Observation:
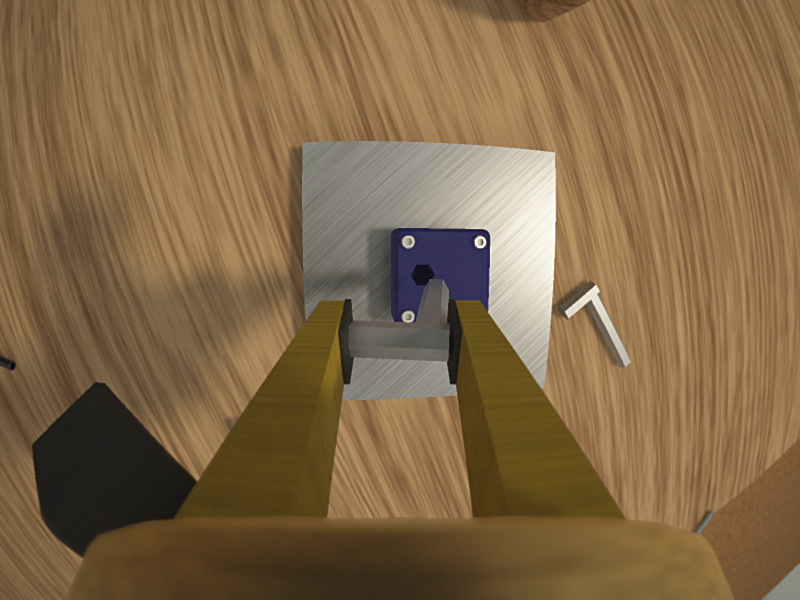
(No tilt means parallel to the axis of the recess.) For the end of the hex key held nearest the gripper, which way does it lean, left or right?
left
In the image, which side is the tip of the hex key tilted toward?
Right
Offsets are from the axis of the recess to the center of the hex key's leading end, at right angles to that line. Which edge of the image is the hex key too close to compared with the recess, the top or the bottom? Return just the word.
bottom
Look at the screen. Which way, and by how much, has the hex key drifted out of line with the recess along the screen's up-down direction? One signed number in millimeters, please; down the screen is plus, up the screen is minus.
+2.9 mm
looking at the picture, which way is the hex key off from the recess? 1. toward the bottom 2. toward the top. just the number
1
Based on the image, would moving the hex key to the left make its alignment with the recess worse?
No
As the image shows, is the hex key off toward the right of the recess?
Yes
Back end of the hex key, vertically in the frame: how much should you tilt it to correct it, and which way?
5°, up
